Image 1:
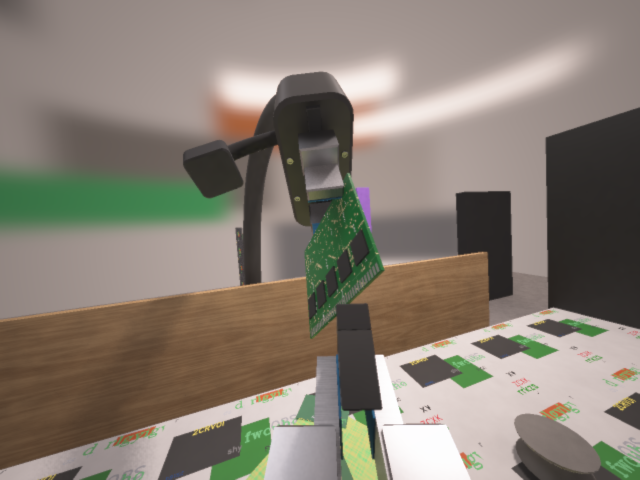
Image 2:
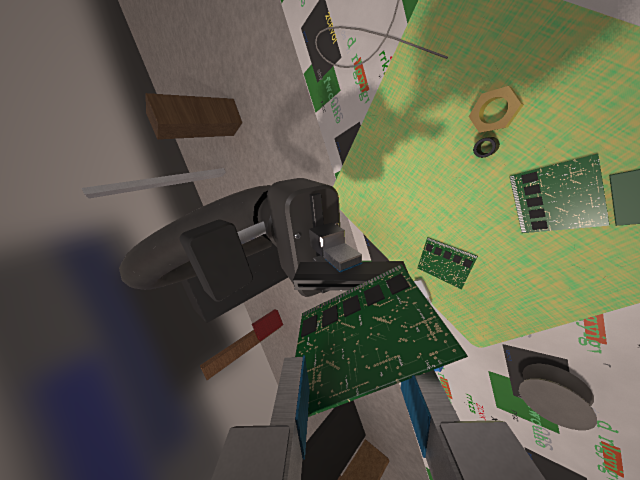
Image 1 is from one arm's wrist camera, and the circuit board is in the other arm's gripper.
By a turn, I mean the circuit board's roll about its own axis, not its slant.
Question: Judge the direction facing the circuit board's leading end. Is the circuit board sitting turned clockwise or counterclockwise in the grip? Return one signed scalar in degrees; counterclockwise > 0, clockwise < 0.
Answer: -27
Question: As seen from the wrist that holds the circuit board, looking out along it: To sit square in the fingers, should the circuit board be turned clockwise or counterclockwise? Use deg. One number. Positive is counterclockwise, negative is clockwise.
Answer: -27
